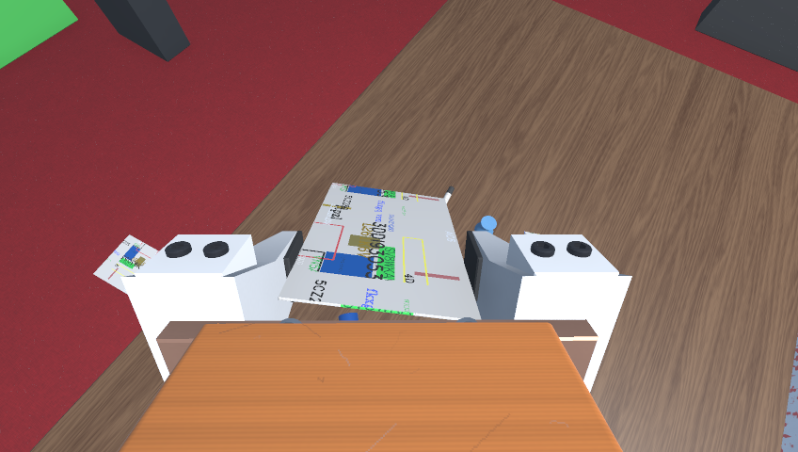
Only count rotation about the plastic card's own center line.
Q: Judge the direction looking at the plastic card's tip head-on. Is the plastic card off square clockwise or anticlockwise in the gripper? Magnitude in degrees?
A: 8° anticlockwise
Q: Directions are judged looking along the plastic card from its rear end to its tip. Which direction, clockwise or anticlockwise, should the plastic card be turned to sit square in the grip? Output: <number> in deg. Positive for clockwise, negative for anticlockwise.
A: -8
